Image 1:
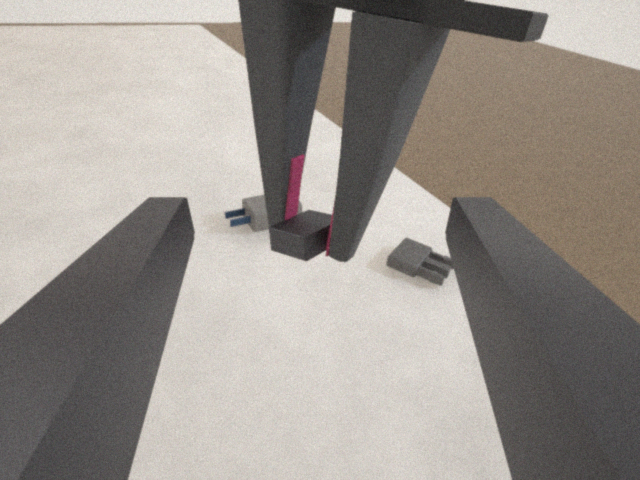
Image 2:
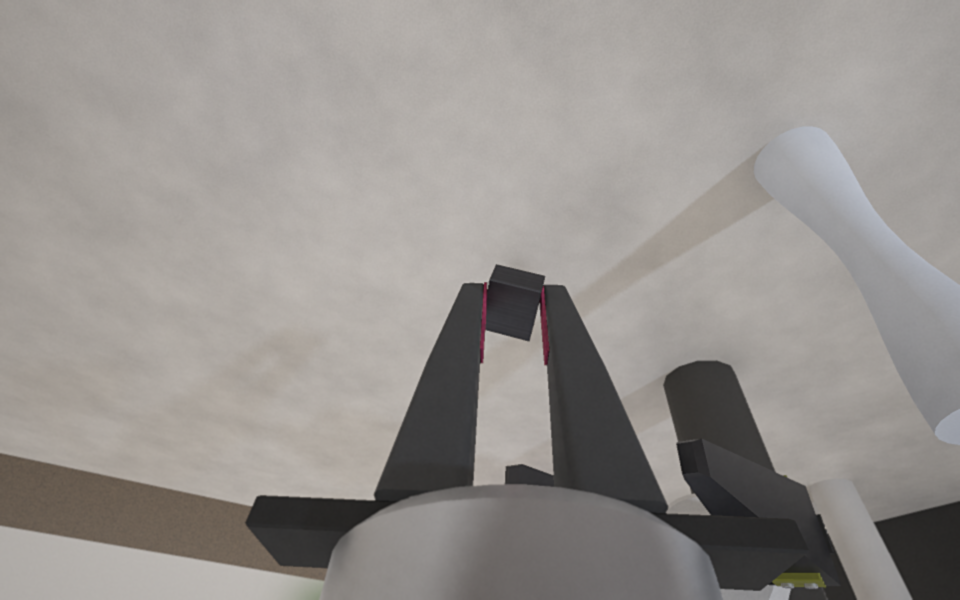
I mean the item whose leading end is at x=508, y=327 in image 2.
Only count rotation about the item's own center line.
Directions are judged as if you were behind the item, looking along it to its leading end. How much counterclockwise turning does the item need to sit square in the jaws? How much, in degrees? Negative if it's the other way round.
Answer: 12.9

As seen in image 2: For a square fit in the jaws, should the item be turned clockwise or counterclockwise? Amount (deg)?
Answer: 12.9 degrees counterclockwise
